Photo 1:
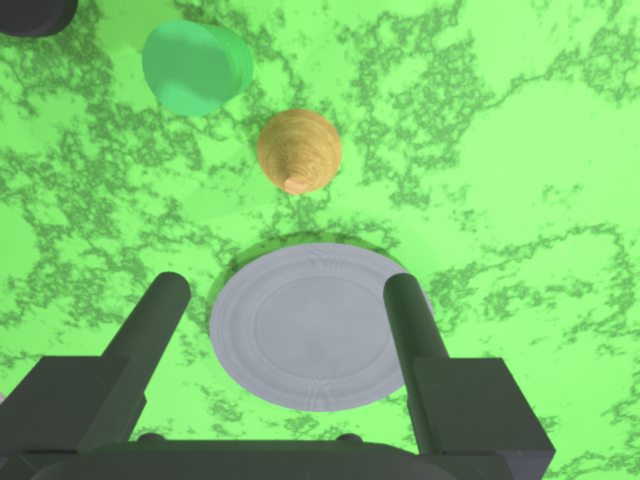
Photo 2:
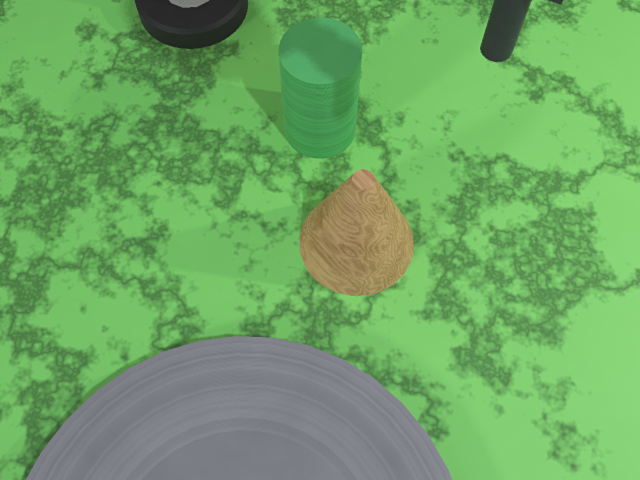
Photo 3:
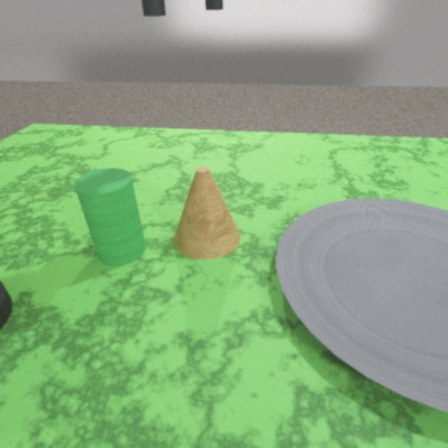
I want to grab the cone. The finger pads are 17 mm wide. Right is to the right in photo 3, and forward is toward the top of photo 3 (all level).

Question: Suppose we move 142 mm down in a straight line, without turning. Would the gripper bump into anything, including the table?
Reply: No.
